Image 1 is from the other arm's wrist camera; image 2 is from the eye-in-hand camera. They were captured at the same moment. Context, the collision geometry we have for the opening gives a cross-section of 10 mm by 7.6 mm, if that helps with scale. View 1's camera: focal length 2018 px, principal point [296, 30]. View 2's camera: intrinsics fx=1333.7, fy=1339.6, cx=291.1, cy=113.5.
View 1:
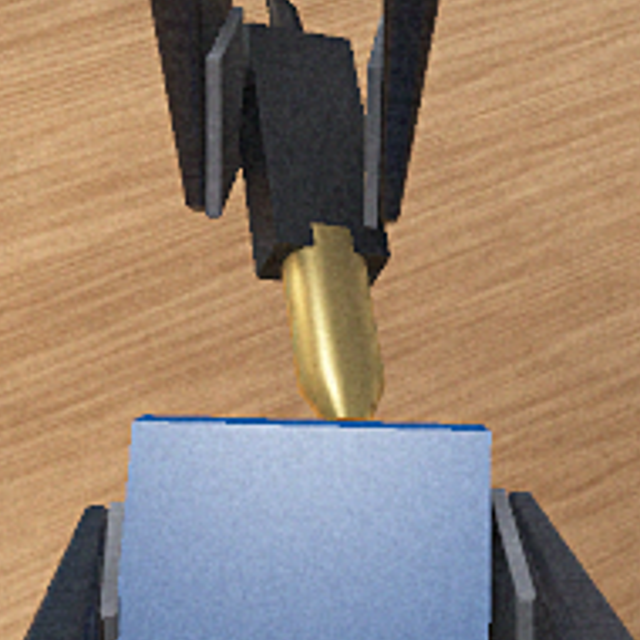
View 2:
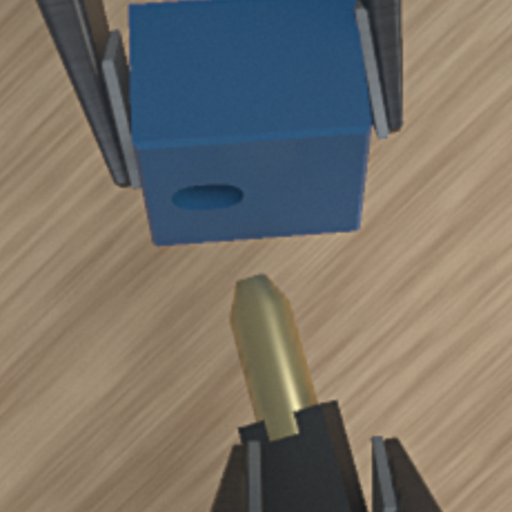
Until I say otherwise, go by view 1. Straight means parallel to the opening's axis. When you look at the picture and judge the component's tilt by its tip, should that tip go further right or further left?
The tip should go further left.
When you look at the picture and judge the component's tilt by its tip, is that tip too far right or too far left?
The tip is too far right.
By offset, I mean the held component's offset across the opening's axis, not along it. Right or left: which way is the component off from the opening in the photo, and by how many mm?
Left, 4.5 mm
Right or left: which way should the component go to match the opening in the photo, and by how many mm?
Right, 4.5 mm
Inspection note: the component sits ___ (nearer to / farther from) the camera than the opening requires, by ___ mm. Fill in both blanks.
Farther from, 13.0 mm
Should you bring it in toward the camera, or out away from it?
In toward the camera
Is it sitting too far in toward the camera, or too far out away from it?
Too far out away from it
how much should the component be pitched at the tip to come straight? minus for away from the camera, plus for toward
-16.3°
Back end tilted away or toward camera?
away
